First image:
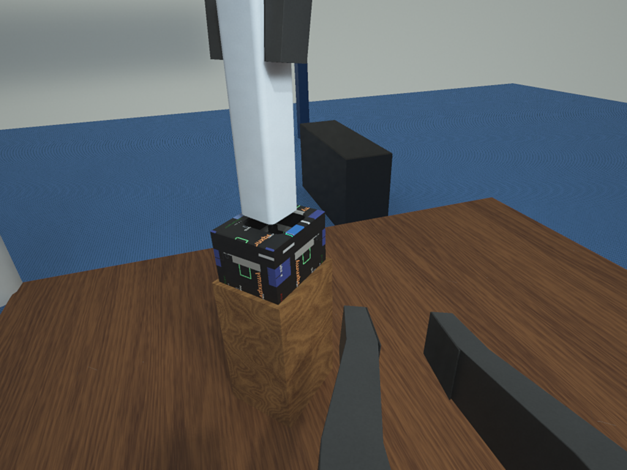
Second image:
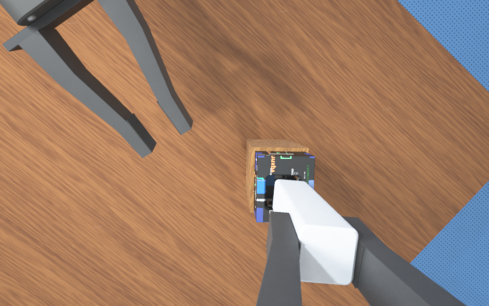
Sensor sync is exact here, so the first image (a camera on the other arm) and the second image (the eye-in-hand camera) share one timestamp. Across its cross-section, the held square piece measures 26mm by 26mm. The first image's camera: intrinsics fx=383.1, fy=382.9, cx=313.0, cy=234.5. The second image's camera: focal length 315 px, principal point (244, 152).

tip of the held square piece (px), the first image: (269, 212)
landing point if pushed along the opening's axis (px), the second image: (289, 195)
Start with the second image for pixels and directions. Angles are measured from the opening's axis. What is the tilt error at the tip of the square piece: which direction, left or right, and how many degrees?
Right, 2.1°
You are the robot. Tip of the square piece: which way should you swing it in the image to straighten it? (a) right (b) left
b
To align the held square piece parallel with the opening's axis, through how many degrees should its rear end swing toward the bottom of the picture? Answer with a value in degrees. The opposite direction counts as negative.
+1.3
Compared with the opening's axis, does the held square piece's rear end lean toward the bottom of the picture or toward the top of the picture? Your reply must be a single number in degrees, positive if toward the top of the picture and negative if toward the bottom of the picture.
+1.3
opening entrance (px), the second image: (283, 193)
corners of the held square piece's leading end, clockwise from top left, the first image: (242, 215), (267, 200), (296, 210), (271, 225)
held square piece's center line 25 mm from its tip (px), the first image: (266, 175)
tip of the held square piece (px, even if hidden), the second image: (289, 196)
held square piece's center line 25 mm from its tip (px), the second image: (294, 203)
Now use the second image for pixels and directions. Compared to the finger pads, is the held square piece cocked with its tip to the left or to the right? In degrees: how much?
2.1° right
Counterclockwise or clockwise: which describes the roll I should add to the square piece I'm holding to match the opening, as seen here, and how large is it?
Counterclockwise, 3.7°.
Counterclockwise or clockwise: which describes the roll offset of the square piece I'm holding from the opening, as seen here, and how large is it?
Clockwise, 3.7°.
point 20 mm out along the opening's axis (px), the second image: (287, 199)
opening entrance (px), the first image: (274, 219)
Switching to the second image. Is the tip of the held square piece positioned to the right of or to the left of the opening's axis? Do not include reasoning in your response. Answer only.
right
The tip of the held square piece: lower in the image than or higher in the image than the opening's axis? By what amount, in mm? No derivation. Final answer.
1.6 mm lower
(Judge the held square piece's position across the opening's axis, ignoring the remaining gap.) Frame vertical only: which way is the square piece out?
Toward the bottom
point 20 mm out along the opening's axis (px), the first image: (272, 189)
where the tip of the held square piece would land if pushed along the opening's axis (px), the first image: (270, 216)
